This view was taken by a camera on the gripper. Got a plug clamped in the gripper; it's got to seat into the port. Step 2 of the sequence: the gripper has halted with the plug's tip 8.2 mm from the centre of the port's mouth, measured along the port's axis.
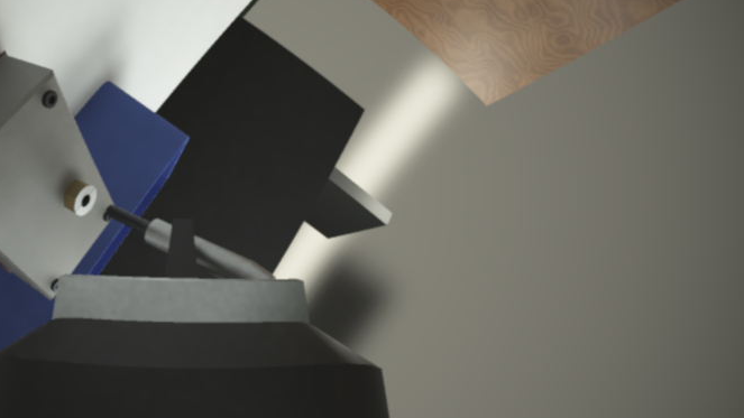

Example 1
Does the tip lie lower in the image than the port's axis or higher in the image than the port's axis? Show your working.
Tip at (108, 209), port at (85, 200)
Gap along the axis ≈ 8.2 mm
Pushed straight in, it lands at (89, 199)
Its miss has a component of 2.8 px toward the top of the picture
Scale that way ≈ 3.11 px/mm
Offset = 2.8 / 3.11 = 0.9 mm
=> higher
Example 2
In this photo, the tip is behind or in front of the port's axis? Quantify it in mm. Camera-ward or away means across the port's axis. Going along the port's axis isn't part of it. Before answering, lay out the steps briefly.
Tip at (108, 209), port at (85, 200)
Gap along the axis ≈ 8.2 mm
Pushed straight in, it lands at (89, 199)
Its miss has a component of 2.7 px away from the viewer
Scale that way ≈ 1.72 px/mm
Offset = 2.7 / 1.72 = 1.6 mm
=> behind, 1.6 mm
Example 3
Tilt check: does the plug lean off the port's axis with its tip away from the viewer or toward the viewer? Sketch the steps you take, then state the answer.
Tip at (108, 209)
50 mm back along its center line: (250, 276)
If it were straight, that would be at (252, 281)
The difference has a component of 3.0 px toward the viewer
At about 0.58 px/mm, that's 3.0 / 0.58 = 5.2 mm
Its tail end leans asin(5.2 / 50) = 6° that way, so its tip points away from the viewer
=> away
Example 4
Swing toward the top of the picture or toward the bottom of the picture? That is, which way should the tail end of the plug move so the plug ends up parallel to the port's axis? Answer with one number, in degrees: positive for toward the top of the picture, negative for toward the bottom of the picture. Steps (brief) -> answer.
Tip at (108, 209)
50 mm back along its center line: (250, 276)
If it were straight, that would be at (252, 281)
The difference has a component of 4.0 px toward the top of the picture
At about 3.73 px/mm, that's 4.0 / 3.73 = 1.1 mm
Its tail end leans asin(1.1 / 50) = 1° that way, so its tip points toward the bottom of the picture
=> -1
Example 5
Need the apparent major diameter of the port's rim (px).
14 px
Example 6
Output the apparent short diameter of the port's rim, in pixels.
8 px
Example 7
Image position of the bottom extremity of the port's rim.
(82, 206)
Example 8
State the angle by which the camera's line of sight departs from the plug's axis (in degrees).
53°
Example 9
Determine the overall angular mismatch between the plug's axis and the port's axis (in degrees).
6°
